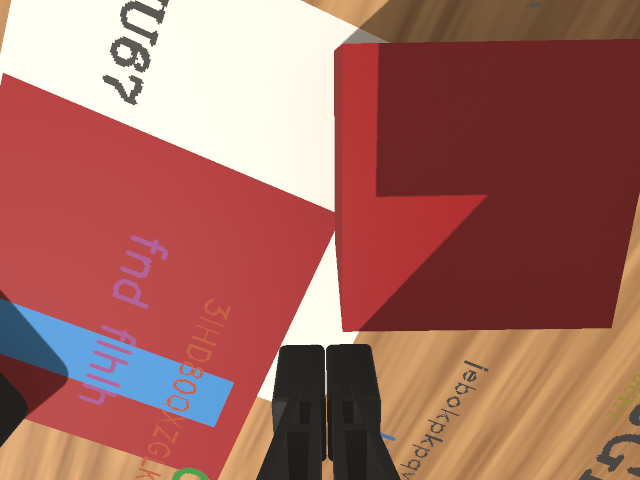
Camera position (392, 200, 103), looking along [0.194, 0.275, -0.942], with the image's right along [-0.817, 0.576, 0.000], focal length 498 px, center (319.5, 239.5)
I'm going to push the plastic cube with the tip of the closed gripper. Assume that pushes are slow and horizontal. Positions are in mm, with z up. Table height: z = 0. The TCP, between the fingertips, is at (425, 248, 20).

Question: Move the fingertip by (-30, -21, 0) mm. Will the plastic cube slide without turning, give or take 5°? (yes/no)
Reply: no

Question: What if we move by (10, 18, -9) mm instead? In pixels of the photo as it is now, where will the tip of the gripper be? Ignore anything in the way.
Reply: (335, 425)

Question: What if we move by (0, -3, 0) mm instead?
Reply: (316, 362)
